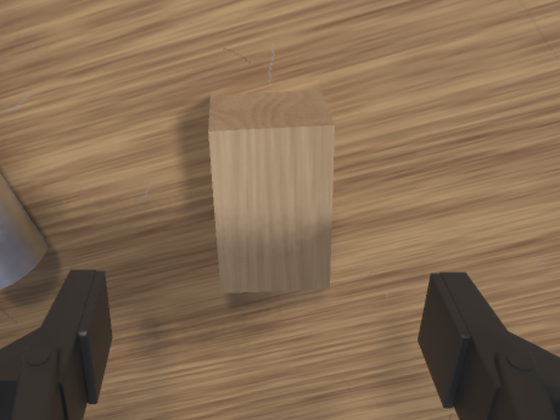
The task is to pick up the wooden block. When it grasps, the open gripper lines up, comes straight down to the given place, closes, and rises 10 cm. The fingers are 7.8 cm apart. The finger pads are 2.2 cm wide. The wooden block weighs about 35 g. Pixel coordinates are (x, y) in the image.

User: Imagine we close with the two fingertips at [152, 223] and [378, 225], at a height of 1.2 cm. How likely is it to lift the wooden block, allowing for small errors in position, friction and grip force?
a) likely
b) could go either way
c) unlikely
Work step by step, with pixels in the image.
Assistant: Way in: clear.
The fingers overlap it by 1.5 cm from their tips.
Width at the pads: 3.6 cm
Once gripped, the pads press on it head-on.
Weight: about 35 g
Center of mass: [270, 192], 1.4 cm horizontally from the middle of where it's gripped
The pads can hold that.
Answer: a
